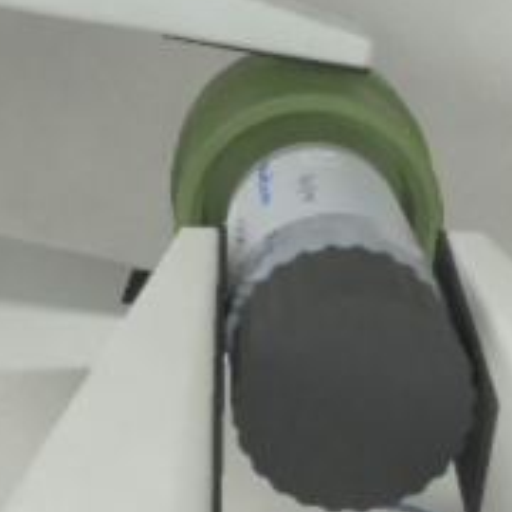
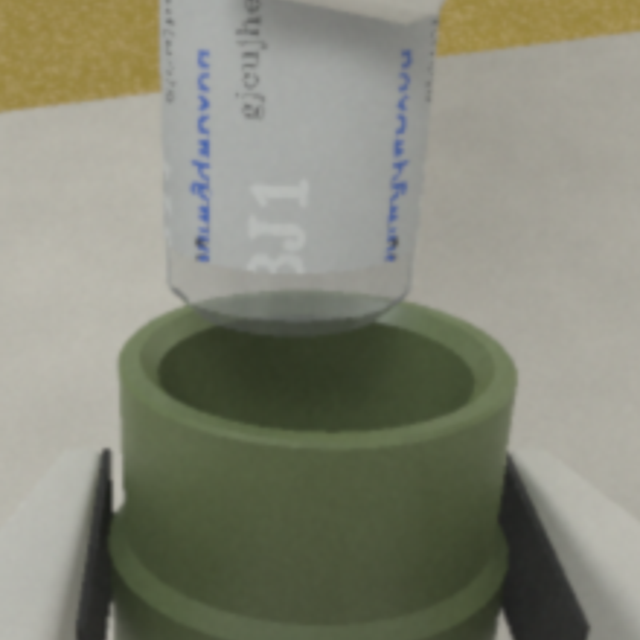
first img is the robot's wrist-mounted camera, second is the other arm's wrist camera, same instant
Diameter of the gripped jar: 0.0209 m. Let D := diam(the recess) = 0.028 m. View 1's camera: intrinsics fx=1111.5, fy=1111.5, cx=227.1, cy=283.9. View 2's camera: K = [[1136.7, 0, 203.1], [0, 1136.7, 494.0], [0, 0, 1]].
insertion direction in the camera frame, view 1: [0.01, -0.35, 0.94]
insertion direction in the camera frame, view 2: [0.00, 0.87, 0.49]
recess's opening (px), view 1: [308, 229]
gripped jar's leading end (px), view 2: [287, 300]
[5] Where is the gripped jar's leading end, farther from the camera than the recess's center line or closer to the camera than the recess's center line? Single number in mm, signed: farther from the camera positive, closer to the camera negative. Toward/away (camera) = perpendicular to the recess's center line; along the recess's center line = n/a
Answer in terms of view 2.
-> -0.8
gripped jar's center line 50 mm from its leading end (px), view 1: [352, 405]
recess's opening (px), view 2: [315, 354]
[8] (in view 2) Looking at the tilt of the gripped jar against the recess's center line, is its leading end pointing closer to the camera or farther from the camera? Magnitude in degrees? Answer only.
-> 0°
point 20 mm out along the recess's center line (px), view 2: [327, 120]
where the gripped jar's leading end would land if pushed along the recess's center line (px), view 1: [308, 209]
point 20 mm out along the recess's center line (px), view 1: [319, 283]
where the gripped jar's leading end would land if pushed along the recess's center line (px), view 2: [285, 357]
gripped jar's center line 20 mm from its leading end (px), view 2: [296, 51]
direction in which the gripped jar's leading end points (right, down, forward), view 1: [0.00, -0.35, 0.94]
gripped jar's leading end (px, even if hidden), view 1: [310, 221]
